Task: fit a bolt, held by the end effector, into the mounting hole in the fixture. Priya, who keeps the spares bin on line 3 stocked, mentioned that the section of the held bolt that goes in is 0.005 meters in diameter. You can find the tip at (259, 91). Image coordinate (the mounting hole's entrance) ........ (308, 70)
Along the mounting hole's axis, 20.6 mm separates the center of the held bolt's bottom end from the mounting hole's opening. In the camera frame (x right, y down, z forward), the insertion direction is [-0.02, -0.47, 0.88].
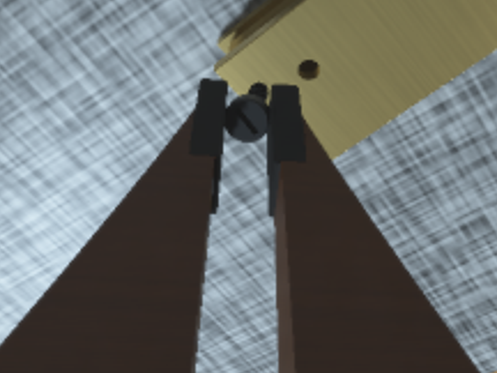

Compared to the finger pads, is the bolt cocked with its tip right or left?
right
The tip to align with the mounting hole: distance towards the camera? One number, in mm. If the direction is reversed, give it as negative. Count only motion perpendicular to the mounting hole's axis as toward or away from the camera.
-5.7
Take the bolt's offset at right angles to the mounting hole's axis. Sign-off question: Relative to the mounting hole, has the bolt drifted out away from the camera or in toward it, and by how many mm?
In toward the camera, 5.7 mm
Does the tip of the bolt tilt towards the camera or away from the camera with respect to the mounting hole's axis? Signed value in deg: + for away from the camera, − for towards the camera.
17.6
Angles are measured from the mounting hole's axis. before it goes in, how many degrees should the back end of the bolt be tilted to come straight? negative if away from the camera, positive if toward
-17.6°
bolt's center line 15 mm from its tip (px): (253, 104)
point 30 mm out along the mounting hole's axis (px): (317, 126)
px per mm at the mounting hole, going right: 3.5
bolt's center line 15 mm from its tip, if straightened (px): (259, 123)
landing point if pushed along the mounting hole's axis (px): (258, 56)
